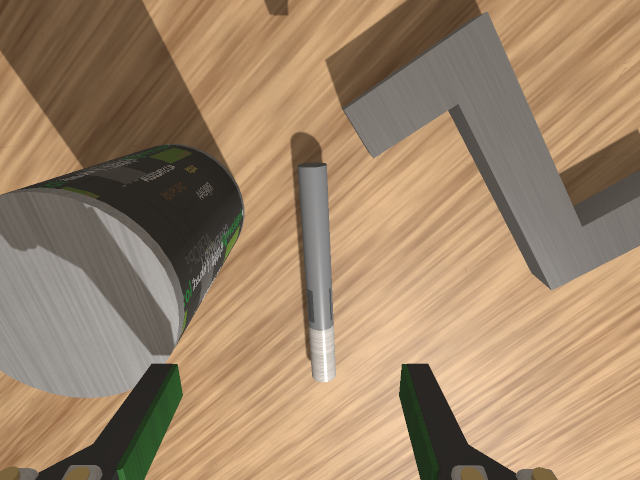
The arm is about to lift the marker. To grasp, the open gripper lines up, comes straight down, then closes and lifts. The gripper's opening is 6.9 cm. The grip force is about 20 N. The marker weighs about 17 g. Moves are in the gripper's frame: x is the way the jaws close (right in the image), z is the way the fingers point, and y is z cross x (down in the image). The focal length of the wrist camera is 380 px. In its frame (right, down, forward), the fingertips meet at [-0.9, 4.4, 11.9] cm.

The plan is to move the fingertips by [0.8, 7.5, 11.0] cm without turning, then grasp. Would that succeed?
Yes.

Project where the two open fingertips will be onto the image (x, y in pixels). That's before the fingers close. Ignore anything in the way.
[265, 352] and [370, 352]

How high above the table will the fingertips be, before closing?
0.8 cm

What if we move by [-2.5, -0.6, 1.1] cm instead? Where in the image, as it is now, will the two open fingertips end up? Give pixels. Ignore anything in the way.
[115, 341] and [319, 341]

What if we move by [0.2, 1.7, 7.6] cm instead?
[240, 302] and [373, 302]
